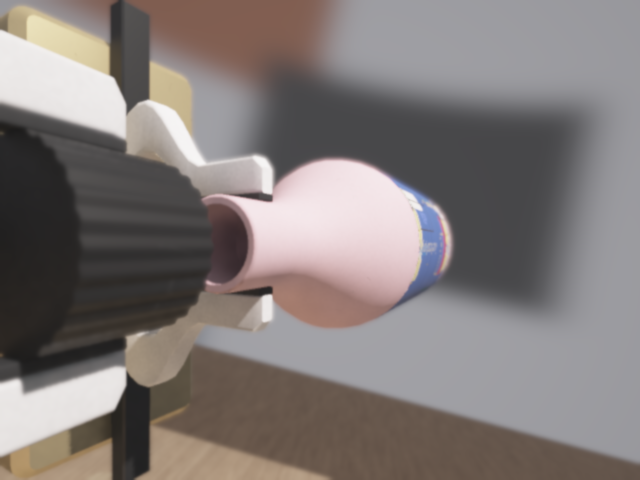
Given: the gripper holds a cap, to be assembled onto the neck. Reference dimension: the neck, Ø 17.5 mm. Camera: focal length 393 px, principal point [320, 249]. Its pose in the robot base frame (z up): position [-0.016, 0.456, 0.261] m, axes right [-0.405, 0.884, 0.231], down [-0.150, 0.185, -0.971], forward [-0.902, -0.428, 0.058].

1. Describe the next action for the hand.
It's lined up and straight, so guide it straight on.
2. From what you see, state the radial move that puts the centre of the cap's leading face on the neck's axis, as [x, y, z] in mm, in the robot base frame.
[0.0, -0.4, 0.1]
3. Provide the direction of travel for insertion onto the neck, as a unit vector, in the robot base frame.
[-0.99, 0.00, 0.16]
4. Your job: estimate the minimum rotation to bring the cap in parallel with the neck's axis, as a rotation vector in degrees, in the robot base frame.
[0, 0, 0]
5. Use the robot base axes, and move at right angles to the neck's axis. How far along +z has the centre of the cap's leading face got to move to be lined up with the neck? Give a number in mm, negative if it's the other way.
0
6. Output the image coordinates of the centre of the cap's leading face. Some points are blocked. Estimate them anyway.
[148, 245]
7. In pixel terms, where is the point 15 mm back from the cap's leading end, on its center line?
[32, 244]
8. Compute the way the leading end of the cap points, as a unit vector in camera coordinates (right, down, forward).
[0.44, -0.01, 0.90]
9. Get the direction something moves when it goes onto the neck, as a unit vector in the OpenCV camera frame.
[0.44, -0.01, 0.90]
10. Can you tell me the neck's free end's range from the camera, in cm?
7.1 cm
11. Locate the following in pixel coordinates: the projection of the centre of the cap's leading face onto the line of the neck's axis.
[146, 243]
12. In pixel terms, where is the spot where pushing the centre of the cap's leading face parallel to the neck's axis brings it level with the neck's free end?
[216, 245]
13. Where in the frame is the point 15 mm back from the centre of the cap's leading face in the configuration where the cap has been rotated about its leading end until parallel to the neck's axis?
[32, 245]
